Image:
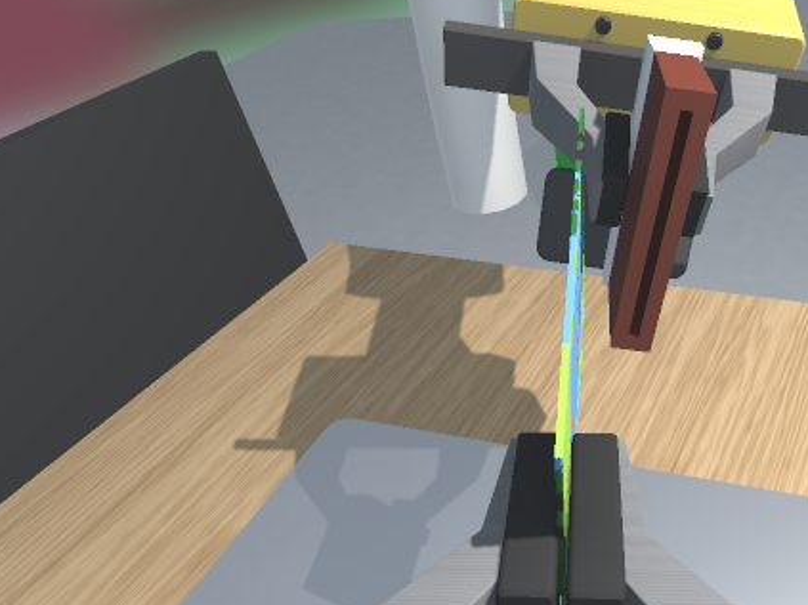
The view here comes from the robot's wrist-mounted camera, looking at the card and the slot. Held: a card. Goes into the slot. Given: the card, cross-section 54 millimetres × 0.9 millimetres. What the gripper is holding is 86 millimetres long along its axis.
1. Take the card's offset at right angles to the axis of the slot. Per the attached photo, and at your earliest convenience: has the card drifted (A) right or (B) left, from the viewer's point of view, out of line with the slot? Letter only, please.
B
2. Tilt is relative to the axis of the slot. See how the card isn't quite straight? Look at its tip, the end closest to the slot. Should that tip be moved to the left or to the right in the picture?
Left
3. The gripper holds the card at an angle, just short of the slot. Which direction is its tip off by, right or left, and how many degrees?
Right, 2 degrees
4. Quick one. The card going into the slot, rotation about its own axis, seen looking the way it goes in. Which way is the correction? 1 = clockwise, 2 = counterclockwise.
1
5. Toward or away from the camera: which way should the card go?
Away from the camera
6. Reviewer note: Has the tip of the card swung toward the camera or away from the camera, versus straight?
The tip has swung 9° toward the camera.
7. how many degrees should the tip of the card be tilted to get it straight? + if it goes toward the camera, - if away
-9°
